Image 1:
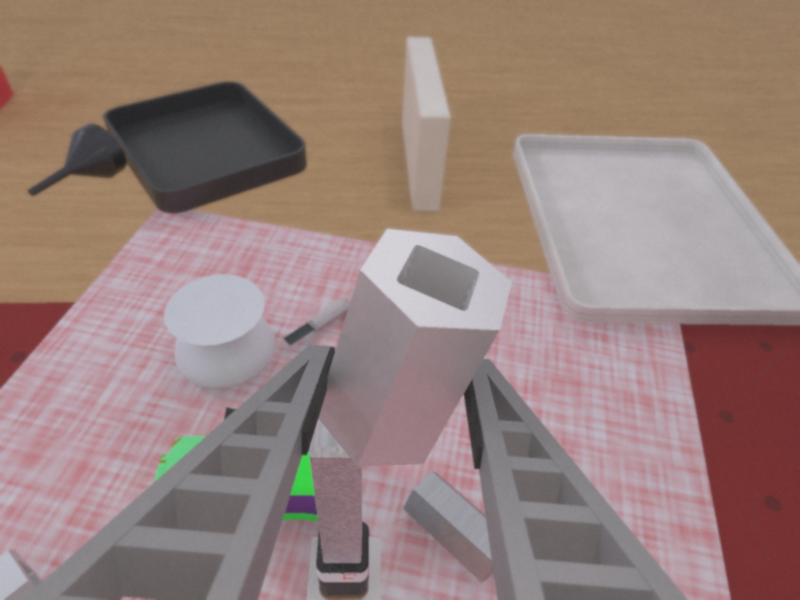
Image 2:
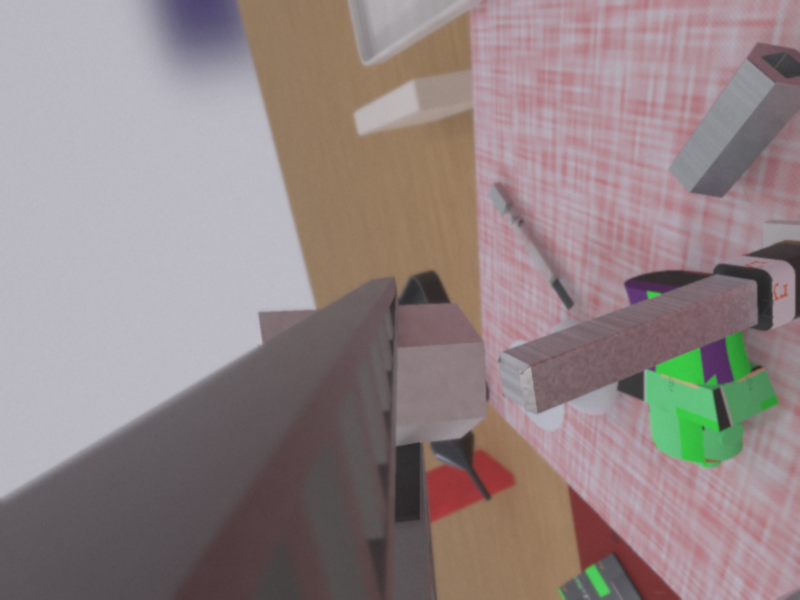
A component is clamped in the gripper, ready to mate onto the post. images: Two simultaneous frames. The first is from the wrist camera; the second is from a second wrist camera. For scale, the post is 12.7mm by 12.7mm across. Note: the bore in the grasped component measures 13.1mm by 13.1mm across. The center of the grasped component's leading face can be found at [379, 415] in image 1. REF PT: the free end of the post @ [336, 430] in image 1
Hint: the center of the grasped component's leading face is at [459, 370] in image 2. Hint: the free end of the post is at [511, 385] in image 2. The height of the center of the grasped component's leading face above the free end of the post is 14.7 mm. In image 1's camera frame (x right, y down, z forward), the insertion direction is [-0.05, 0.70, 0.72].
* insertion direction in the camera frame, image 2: [0.91, -0.28, 0.31]
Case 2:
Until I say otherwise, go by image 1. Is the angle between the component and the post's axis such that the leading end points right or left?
left
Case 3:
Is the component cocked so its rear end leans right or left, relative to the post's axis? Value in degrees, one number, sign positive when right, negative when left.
+13
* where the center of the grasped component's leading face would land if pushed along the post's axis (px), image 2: [516, 349]
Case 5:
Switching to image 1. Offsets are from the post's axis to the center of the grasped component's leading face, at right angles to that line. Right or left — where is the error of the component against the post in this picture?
Right
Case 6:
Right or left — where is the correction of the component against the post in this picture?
Left
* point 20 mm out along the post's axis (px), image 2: [436, 413]
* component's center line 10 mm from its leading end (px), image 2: [416, 374]
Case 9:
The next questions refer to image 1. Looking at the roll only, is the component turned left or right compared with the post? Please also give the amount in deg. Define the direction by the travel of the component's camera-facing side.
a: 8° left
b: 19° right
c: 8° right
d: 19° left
d
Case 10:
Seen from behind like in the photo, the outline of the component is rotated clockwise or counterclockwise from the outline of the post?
clockwise
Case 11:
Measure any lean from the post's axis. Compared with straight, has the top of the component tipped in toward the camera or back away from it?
It has tipped 4 degrees back away from the camera.
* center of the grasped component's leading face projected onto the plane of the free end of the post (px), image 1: [378, 448]
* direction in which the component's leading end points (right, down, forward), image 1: [-0.27, 0.72, 0.64]
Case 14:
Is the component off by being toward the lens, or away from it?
Toward the lens, 5.3 mm.
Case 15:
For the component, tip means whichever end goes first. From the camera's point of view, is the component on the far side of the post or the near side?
The near side
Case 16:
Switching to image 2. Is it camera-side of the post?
Yes.
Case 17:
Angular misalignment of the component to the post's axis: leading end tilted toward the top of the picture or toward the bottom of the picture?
down
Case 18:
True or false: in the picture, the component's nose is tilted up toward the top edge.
False
